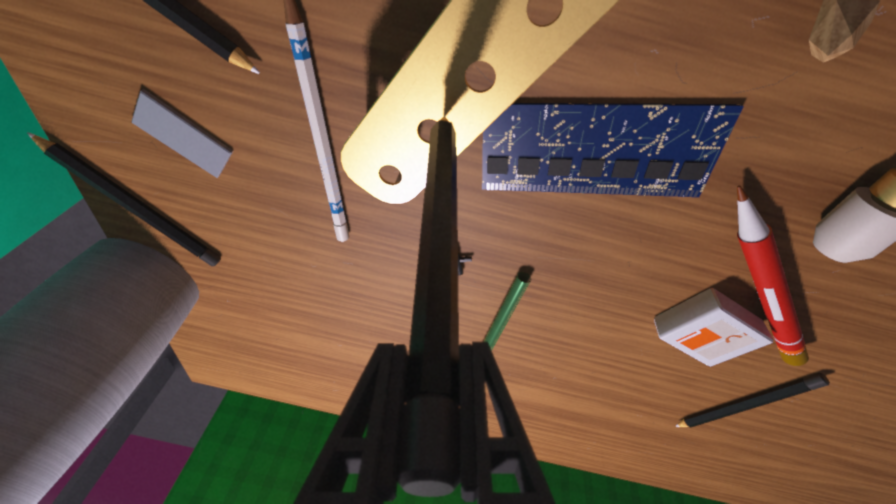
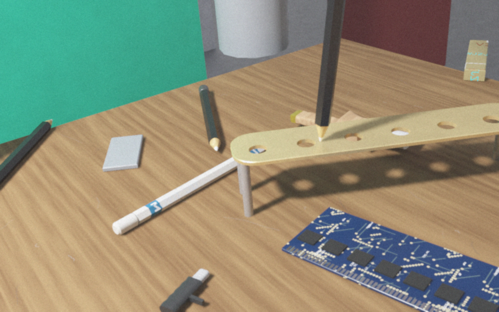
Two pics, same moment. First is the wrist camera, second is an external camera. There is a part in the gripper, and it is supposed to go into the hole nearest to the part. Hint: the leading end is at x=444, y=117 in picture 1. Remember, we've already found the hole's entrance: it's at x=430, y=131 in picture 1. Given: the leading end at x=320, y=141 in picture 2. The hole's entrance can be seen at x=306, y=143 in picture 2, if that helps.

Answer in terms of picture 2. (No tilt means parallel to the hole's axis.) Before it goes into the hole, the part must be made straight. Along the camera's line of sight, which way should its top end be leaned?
Away from the camera

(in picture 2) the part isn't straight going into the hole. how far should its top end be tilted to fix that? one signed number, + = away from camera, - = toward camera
+3°

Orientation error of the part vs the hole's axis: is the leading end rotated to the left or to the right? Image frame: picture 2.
Left

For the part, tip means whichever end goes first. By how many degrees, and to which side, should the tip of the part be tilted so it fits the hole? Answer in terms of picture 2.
7° to the right

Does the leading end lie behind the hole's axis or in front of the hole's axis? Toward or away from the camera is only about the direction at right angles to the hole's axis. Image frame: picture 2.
Behind
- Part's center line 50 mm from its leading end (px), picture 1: x=440, y=203
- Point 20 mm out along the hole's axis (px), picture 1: x=419, y=161
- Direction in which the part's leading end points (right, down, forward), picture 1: [0.01, -0.67, 0.74]
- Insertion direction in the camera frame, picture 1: [0.14, -0.69, 0.71]
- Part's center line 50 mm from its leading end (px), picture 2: x=330, y=51
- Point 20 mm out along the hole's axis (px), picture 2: x=304, y=108
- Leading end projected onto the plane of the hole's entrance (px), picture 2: x=320, y=141
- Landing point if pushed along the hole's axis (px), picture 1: x=444, y=116
